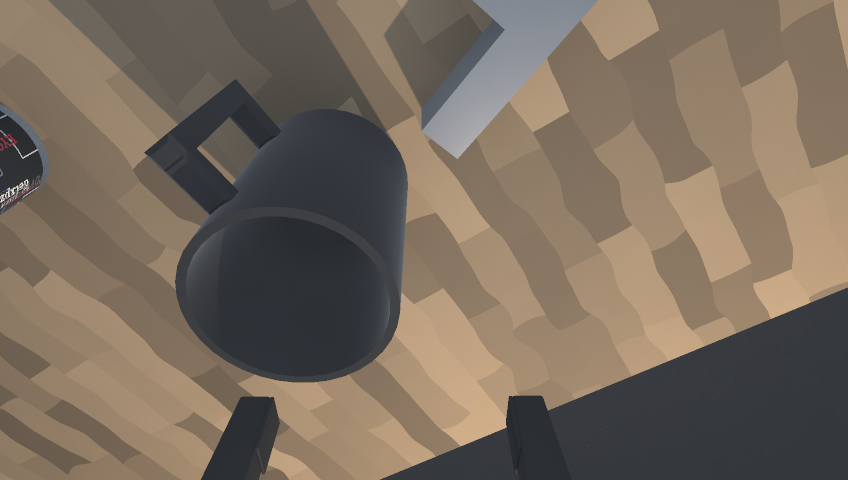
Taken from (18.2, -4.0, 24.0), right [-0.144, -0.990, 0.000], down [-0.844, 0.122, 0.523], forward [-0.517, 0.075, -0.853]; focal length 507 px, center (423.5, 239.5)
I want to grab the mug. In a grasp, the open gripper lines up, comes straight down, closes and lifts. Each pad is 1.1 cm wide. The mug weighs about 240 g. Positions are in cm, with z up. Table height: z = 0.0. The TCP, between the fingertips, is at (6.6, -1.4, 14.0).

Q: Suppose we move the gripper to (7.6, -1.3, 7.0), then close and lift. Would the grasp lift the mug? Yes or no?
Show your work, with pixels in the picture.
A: Open fingertips: (309, 251) and (478, 250)
Their height above the table: 7.0 cm
Way in: clear.
The fingers overlap it by 3.0 cm from their tips.
Width at the pads: 0.4 cm
Once gripped, the pads press on it about 5° from head-on.
Weight: about 240 g
Center of mass: (308, 214), 4.0 cm horizontally from the middle of where it's gripped
The pads can hold that.
Answer: Yes
